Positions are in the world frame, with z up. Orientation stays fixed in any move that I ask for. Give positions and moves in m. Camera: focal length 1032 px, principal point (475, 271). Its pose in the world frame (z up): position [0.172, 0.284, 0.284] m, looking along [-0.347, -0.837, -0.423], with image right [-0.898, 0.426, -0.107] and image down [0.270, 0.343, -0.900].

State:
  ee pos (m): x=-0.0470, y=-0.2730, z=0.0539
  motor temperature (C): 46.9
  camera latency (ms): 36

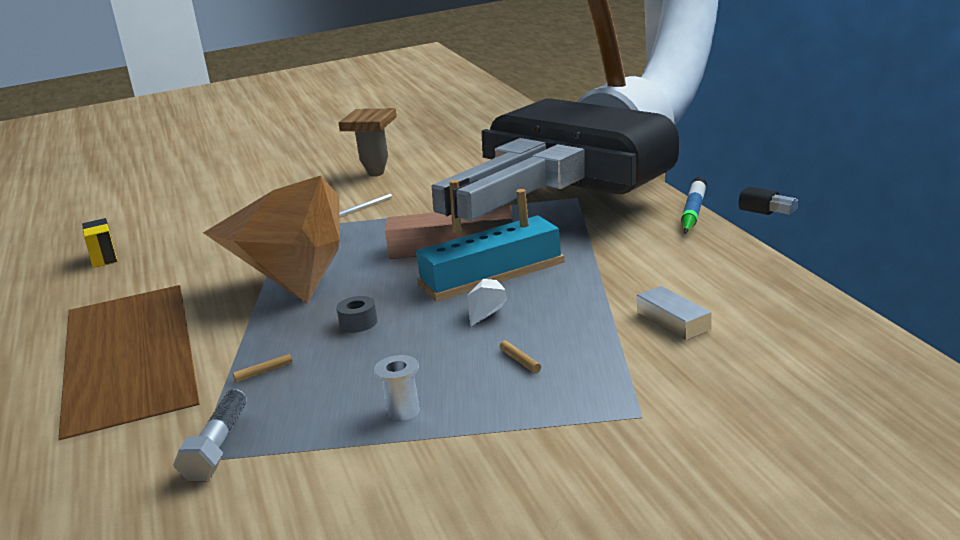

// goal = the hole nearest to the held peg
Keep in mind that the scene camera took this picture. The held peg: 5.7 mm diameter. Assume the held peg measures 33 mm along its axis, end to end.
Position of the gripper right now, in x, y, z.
x=-0.0470, y=-0.2730, z=0.0539

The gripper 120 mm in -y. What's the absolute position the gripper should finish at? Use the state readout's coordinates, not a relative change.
x=-0.0470, y=-0.3930, z=0.0539
